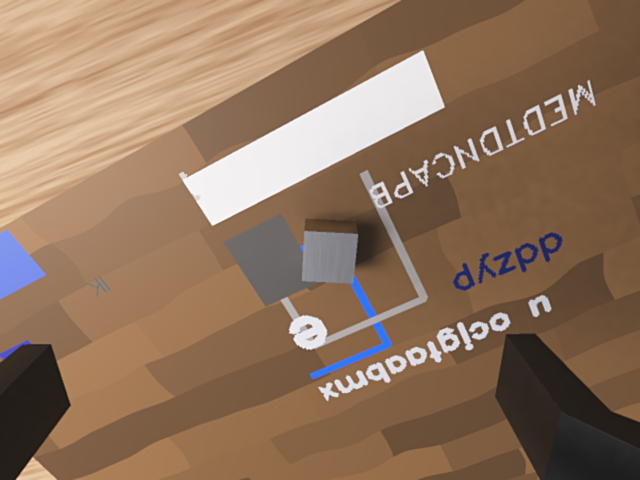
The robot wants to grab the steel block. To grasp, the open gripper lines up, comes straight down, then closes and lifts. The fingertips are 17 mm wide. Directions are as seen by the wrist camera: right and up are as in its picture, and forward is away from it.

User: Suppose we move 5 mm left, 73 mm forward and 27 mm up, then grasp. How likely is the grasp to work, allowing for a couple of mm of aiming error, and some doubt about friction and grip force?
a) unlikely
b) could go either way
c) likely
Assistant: b
